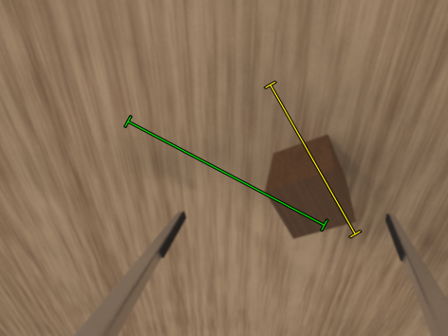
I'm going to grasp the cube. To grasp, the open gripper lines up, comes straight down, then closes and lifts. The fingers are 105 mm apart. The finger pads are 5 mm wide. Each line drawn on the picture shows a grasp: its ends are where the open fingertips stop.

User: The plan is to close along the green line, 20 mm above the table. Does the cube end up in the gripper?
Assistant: No
